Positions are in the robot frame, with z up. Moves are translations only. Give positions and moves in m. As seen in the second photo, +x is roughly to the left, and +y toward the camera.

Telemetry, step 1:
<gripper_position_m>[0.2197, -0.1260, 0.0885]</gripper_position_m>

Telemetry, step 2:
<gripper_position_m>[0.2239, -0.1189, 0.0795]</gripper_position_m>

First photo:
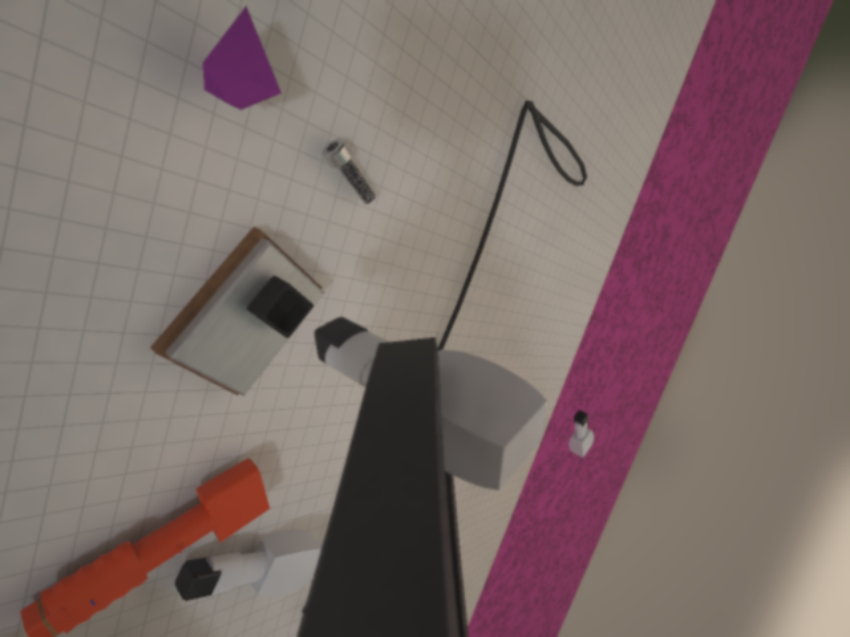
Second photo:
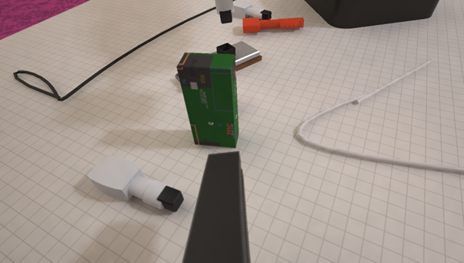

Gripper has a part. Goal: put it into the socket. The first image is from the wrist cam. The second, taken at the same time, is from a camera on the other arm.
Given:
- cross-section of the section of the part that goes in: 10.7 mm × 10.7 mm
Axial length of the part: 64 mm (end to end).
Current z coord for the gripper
0.0795 m
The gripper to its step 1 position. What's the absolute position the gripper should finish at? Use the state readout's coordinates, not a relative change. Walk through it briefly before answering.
Now at [0.2239, -0.1189, 0.0795]
Move by [-0.0042, -0.0071, 0.0090]
x: 0.2239 - 0.0042 = 0.2197
y: -0.1189 - 0.0071 = -0.1260
z: 0.0795 + 0.0090 = 0.0885
=> [0.2197, -0.1260, 0.0885]
